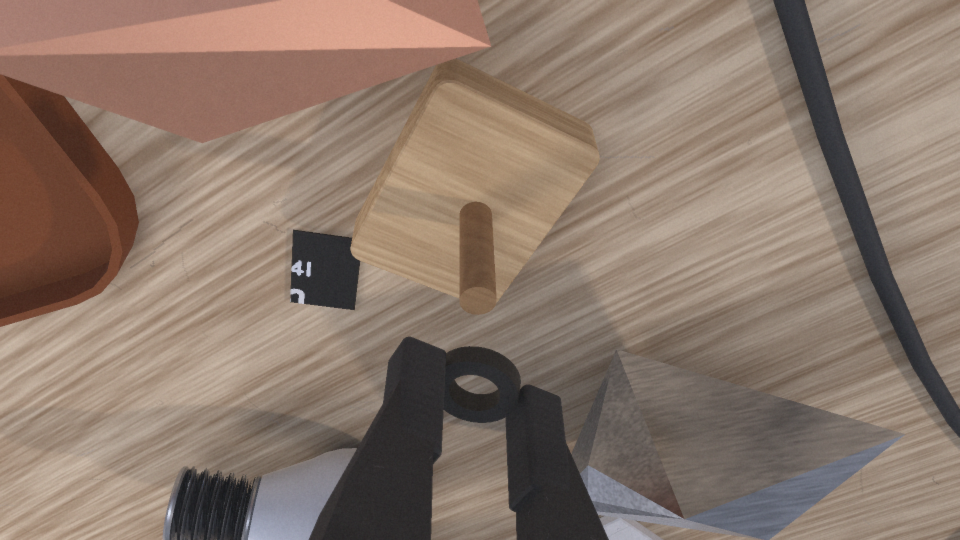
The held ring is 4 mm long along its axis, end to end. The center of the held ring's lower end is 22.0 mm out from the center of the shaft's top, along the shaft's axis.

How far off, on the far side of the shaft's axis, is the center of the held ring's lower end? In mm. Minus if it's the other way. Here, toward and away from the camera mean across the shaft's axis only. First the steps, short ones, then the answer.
Leading end at [478, 376], shaft at [478, 301]
Gap along the axis ≈ 22.0 mm
Pushed straight on, it lands at [476, 301]
Its miss has a component of 0.4 px away from the camera
Scale that way ≈ 3.39 px/mm
Offset = 0.4 / 3.39 = 0.1 mm
Answer: 0.1
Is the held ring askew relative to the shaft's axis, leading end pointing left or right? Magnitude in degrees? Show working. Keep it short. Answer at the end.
Leading end at [478, 376]
10 mm back along its center line: [469, 415]
If it were straight, that would be at [478, 416]
The difference has a component of 9.1 px left
At about 5.37 px/mm, that's 9.1 / 5.37 = 1.7 mm
Its rear end leans asin(1.7 / 10) = 10° that way, so its leading end points right
Answer: right, 10°
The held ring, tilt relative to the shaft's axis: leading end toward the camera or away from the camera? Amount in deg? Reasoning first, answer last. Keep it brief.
If it were straight, the held ring would be seen about 48° from end-on
It's seen about 47° from end-on
Its rear end leans 48 - 47 = 1° toward the camera, so its leading end points away from the camera
Answer: away, 1°
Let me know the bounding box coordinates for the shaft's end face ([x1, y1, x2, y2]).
[459, 287, 496, 314]
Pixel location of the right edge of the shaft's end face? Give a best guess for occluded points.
[496, 300]
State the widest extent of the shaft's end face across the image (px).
37 px
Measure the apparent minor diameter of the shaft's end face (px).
28 px
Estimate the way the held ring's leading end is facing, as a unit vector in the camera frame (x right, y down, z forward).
[0.15, -0.62, 0.77]
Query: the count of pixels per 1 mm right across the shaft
4.6
